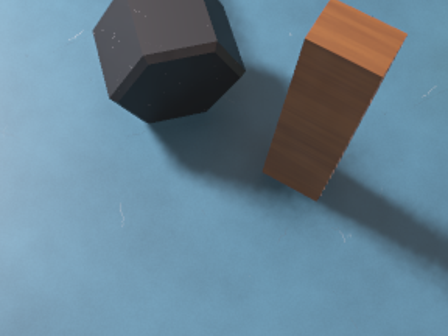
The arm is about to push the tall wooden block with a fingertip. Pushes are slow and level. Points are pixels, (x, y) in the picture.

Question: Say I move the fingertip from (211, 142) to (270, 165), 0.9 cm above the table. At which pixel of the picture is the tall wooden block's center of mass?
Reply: (323, 114)

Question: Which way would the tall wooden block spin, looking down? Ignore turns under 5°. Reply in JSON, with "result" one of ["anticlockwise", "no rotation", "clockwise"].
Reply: {"result": "anticlockwise"}
